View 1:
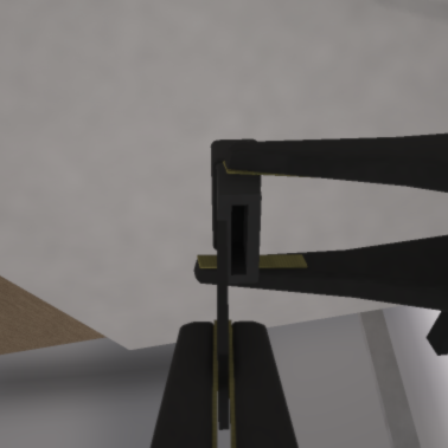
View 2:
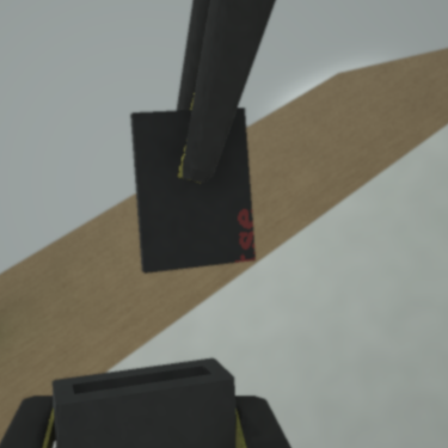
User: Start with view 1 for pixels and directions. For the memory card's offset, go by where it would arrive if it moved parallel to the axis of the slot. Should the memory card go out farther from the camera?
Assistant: Yes
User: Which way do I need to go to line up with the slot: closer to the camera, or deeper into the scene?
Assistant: Deeper into the scene.
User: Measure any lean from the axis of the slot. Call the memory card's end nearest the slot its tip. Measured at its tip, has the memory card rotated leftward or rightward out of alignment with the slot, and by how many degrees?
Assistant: Rightward, 2°
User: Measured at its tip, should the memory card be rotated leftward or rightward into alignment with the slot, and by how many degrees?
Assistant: Leftward, 2°
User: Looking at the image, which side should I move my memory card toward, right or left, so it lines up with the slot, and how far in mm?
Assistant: Right, 4.6 mm
